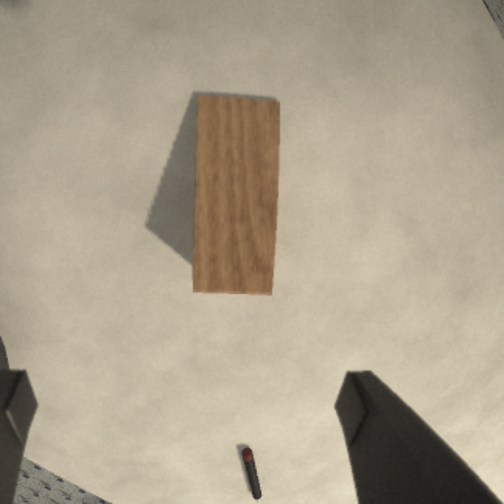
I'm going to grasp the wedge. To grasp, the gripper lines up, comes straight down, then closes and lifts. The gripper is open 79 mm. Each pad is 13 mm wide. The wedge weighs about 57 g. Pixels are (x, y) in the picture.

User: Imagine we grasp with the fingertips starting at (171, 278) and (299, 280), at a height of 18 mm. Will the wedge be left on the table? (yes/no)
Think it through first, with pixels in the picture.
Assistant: Way in: clear.
The fingers overlap it by 18 mm from their tips.
Width at the pads: 44 mm
Once gripped, the pads press on it head-on.
Weight: about 57 g
Center of mass: (233, 216), 37 mm horizontally from the middle of where it's gripped
The pads can hold that.
Answer: no
